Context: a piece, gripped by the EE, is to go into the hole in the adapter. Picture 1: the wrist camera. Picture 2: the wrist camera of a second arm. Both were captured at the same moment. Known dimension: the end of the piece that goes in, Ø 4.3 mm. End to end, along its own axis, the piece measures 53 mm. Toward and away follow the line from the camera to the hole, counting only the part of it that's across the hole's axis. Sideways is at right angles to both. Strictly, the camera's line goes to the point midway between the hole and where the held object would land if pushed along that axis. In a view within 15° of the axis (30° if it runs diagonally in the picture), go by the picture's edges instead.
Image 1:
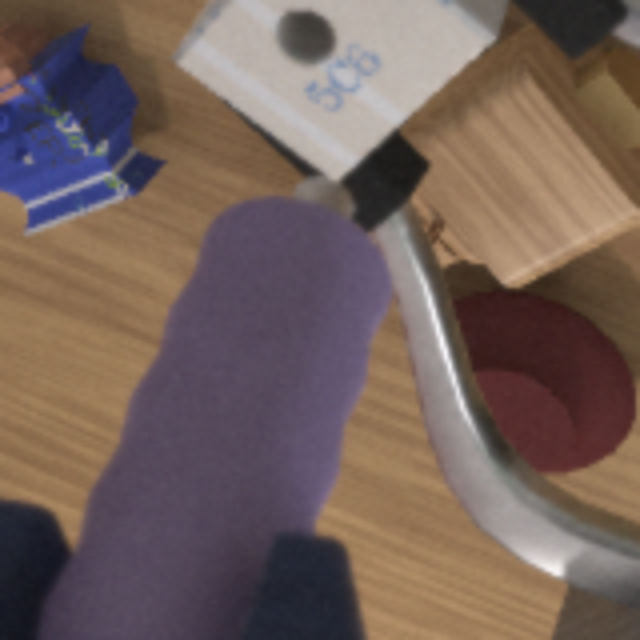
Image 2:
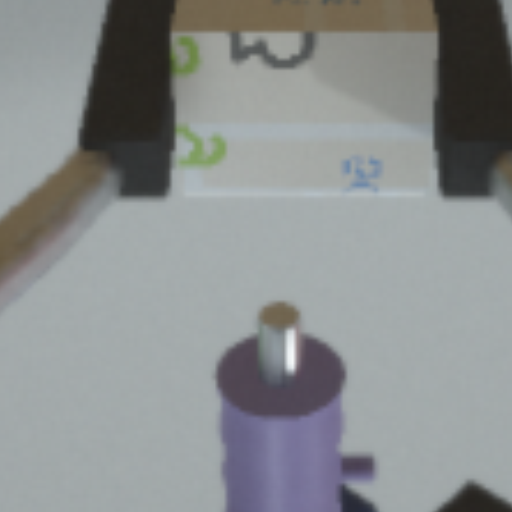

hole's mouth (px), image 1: [304, 37]
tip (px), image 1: [324, 198]
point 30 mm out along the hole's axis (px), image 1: [175, 298]
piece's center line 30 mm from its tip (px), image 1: [192, 552]
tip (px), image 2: [279, 314]
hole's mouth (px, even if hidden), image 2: [306, 132]
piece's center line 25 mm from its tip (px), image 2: [282, 486]
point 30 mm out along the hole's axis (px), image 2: [306, 371]
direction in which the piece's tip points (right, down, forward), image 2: [0.00, -0.89, -0.46]
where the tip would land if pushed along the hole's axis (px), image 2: [277, 168]
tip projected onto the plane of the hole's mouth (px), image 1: [381, 63]

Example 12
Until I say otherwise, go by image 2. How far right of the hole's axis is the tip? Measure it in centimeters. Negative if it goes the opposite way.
-0.3

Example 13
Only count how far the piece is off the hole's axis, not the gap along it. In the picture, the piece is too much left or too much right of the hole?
Too much left
